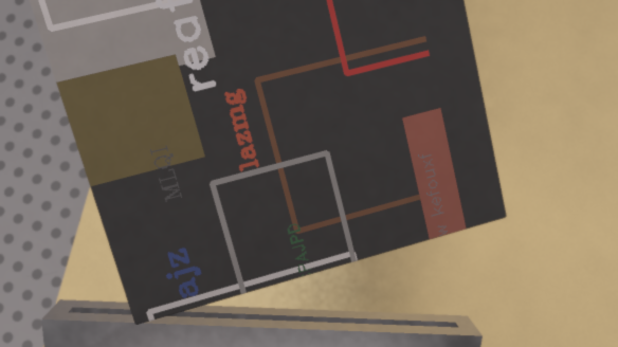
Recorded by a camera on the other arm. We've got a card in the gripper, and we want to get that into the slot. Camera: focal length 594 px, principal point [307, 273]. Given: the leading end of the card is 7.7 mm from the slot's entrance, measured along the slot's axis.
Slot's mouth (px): [267, 317]
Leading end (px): [328, 269]
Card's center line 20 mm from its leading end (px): [291, 125]
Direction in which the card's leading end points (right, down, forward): [0.25, 0.95, 0.18]
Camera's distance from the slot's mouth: 8.5 cm
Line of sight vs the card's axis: 79°
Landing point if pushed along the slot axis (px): [324, 319]
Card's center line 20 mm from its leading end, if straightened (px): [339, 121]
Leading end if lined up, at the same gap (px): [269, 266]
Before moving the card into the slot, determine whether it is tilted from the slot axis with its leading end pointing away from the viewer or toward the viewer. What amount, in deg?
Toward, 8°
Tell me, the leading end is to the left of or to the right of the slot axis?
Right
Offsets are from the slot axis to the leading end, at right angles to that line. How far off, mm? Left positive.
-8.1 mm
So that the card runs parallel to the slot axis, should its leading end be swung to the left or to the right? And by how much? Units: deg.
Left, 18°
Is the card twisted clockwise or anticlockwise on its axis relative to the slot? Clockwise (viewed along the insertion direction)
Anticlockwise
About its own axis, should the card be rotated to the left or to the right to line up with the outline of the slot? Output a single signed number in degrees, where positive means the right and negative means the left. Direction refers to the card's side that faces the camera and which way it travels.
-8
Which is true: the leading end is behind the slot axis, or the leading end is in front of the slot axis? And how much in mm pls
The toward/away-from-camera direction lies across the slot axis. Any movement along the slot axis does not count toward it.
Behind, 0.4 mm
